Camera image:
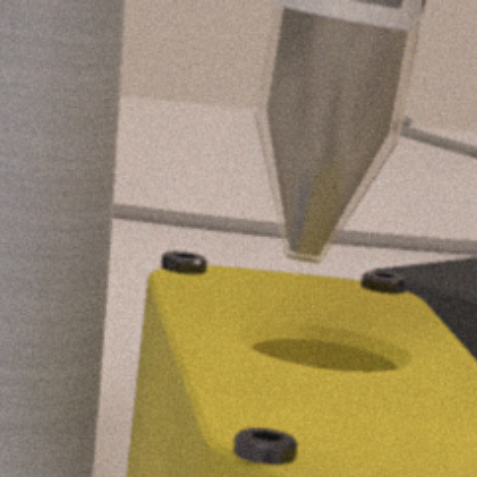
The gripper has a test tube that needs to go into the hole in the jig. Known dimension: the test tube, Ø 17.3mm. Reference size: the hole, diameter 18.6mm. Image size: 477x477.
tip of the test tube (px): (303, 258)
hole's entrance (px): (325, 347)
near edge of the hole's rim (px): (323, 365)
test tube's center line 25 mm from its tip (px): (341, 47)
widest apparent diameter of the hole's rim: 148 px
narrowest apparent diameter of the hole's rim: 36 px
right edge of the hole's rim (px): (399, 357)
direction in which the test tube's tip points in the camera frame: [-0.18, 0.94, 0.29]
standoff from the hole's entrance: 11.6 mm
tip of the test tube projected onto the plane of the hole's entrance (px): (290, 352)
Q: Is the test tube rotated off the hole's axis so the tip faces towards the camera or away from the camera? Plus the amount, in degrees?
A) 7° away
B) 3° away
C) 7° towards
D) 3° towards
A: D
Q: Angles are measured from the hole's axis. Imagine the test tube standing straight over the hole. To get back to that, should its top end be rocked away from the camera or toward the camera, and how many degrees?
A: Toward the camera, 3 degrees.
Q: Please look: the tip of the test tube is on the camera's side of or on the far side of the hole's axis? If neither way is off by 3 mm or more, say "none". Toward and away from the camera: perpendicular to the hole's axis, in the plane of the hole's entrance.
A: camera's side
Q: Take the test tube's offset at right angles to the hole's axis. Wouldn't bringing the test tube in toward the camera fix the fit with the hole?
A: No
